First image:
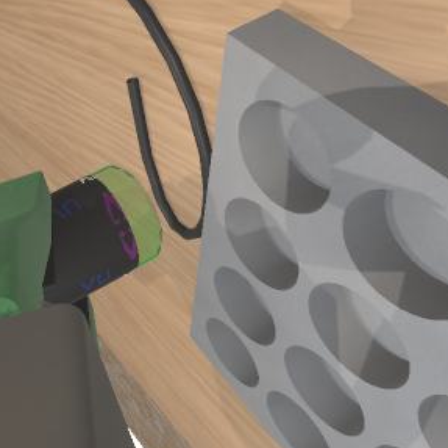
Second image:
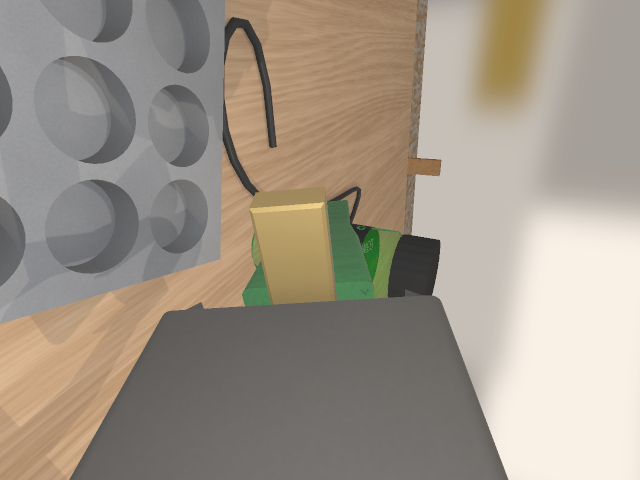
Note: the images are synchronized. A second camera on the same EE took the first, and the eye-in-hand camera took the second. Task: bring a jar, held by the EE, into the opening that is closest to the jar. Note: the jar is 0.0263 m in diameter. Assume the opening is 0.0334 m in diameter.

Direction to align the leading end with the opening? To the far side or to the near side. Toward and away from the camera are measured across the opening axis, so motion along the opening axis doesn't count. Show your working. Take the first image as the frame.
The first image: leading end at (136, 209), opening at (281, 158)
The second image: leading end at (267, 242), opening at (181, 216)
Let g be the gap along the axis, d the offset away from the first image's camera, and s the offset downward in the first image
s ≈ -5.9 mm
In the first image it looks 34.6 mm out along the axis: 0.83 g + 0.56 d + 0.01 s = 34.6
In the second image it looks 4.2 mm across the axis (down is positive): -0.93 d - 0.36 s = 4.2
Solving: g = 43.3 mm, d = -2.2 mm
Final answer: Far side
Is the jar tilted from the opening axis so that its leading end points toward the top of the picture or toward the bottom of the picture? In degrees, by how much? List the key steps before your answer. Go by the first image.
Leading end at (136, 209)
20 mm back along its center line: (68, 244)
If it were straight, that would be at (68, 245)
The difference has a component of 0.6 px toward the top of the picture
At about 4.05 px/mm, that's 0.6 / 4.05 = 0.1 mm
Its tail end leans asin(0.1 / 20) = 0° that way
Final answer: 0 degrees
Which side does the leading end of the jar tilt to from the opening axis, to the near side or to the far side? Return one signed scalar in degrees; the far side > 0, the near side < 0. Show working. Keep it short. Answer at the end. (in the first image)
Leading end at (136, 209)
20 mm back along its center line: (68, 244)
If it were straight, that would be at (68, 245)
The difference has a component of 0.3 px to the near side
At about 0.9 px/mm, that's 0.3 / 0.9 = 0.3 mm
Its tail end leans asin(0.3 / 20) = 1° that way, so its leading end points to the far side
Final answer: 1
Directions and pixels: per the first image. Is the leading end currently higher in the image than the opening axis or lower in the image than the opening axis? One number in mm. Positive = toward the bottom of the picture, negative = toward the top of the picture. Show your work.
Leading end at (136, 209), opening at (281, 158)
Gap along the axis ≈ 43.5 mm
Pushed straight in, it lands at (274, 136)
Its miss has a component of 22.3 px toward the top of the picture
Scale that way ≈ 3.75 px/mm
Offset = 22.3 / 3.75 = 5.9 mm
Final answer: -5.9
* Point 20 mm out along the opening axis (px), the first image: (220, 191)
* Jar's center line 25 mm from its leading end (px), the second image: (322, 253)
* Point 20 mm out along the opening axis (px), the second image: (216, 223)
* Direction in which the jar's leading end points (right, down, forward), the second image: [-0.90, -0.17, 0.40]
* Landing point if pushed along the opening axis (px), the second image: (188, 227)
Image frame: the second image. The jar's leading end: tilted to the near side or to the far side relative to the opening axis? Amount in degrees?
0 degrees
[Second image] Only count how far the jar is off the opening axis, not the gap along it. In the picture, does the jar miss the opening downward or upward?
It misses downward in the picture.
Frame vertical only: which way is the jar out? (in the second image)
Toward the bottom
